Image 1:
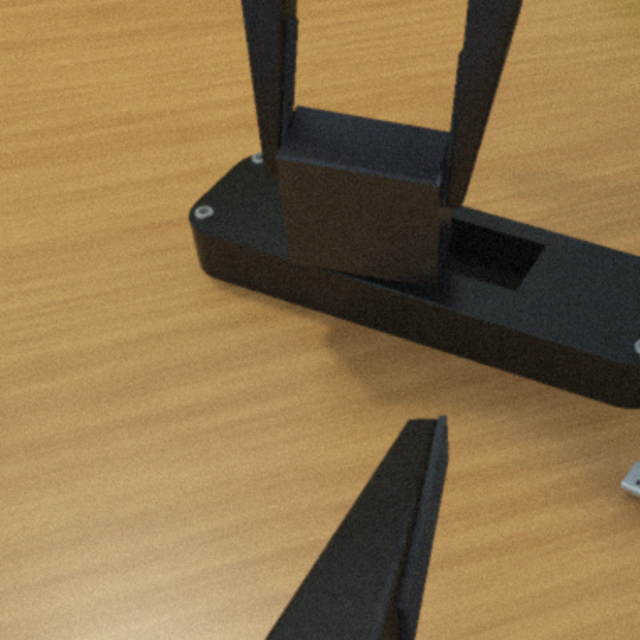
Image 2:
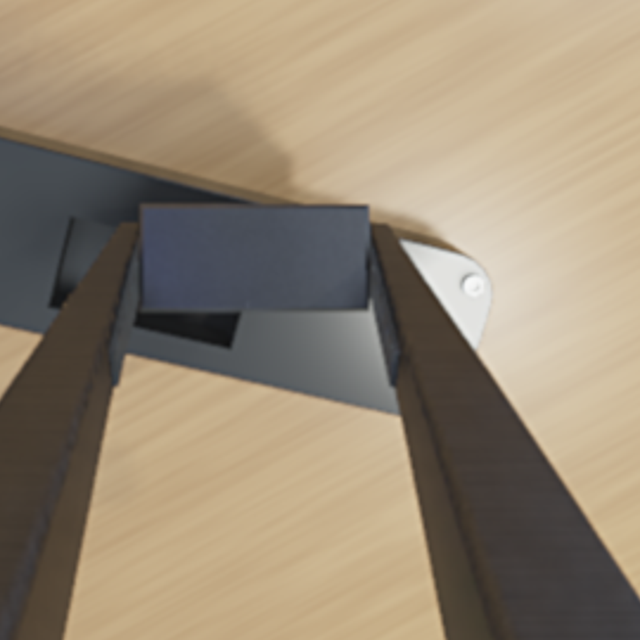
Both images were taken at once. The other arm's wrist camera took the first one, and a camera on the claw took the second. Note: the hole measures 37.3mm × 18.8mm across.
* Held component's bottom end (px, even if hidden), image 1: (372, 250)
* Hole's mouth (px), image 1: (461, 247)
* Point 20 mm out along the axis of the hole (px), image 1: (459, 180)
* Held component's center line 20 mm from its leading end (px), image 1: (369, 194)
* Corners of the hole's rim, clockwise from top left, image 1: (411, 205), (547, 245), (516, 291), (374, 249)
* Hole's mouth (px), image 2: (152, 284)
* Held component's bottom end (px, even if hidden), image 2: (254, 245)
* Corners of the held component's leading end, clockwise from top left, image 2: (168, 206), (340, 206), (340, 283), (168, 283)
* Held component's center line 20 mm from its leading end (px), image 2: (254, 251)
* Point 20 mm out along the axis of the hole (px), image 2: (148, 316)
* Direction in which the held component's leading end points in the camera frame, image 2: [0.00, 0.04, 1.00]
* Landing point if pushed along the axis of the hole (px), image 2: (253, 241)
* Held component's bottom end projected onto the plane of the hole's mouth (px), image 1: (373, 259)
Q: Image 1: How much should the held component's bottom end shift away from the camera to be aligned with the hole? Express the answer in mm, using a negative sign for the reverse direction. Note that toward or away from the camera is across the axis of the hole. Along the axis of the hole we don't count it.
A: 3
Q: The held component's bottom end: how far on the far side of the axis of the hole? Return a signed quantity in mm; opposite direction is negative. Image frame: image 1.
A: -3
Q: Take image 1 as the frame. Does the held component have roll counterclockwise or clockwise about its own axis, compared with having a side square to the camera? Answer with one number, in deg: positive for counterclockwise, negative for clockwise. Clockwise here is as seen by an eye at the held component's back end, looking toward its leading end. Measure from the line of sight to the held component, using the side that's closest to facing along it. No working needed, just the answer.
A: -15.8
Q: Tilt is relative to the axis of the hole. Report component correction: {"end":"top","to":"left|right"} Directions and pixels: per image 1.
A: {"end":"top","to":"left"}
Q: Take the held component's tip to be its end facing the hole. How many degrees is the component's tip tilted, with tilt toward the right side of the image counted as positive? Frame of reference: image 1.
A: -2.1°
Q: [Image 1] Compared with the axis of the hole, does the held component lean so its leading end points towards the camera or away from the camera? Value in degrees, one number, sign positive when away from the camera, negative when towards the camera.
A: 11.1
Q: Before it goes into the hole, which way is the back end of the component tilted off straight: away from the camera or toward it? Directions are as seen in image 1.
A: The back end is tilted 11.1° toward the camera.
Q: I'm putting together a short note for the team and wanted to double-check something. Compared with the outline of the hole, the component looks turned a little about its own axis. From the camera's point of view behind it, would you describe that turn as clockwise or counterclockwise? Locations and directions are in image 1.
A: Counterclockwise
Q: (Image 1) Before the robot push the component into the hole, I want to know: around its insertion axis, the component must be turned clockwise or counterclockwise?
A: Clockwise
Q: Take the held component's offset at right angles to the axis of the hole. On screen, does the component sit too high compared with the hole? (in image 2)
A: Yes
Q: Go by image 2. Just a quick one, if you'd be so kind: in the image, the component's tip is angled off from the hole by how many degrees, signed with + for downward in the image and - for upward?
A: +10.2°
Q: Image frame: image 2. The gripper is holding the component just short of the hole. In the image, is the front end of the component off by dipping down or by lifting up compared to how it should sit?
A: down
